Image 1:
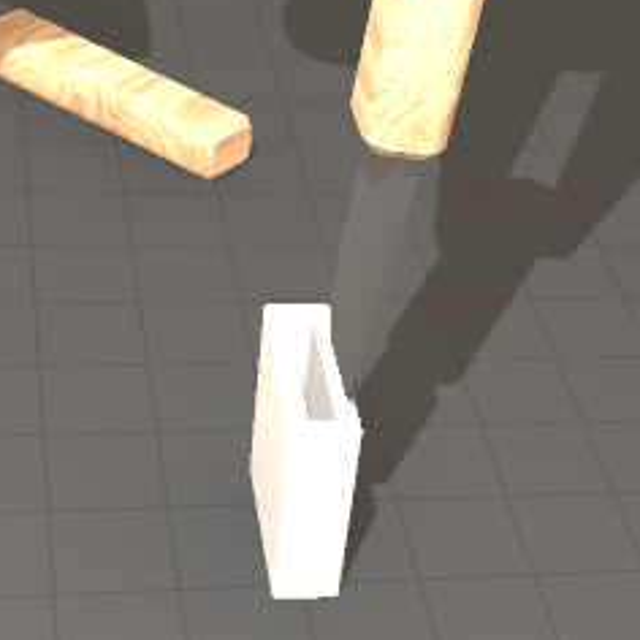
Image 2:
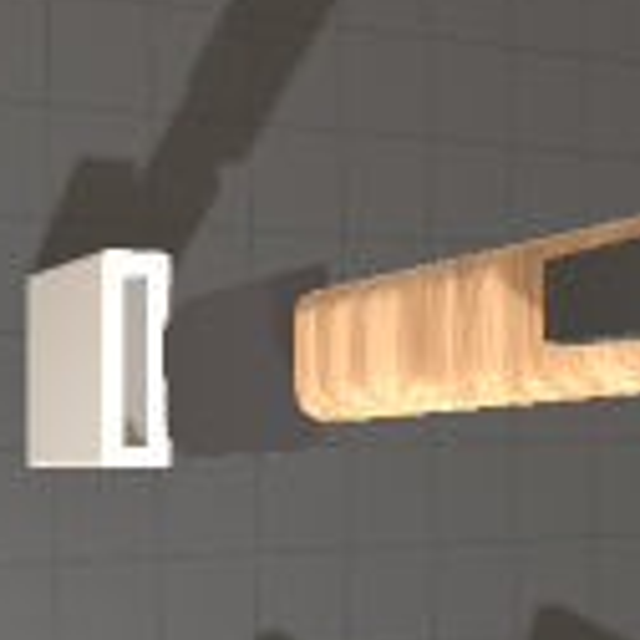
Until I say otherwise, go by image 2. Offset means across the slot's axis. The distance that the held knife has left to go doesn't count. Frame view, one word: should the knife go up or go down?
up
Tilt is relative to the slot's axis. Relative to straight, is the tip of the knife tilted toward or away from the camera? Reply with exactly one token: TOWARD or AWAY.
TOWARD
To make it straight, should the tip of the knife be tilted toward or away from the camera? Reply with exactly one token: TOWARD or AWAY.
AWAY
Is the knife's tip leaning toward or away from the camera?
It's leaning toward the camera.
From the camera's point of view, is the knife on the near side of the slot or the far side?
The far side.
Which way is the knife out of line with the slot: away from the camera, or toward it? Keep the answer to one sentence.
It is out of line away from the camera.
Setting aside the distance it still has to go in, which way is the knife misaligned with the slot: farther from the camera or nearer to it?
Farther
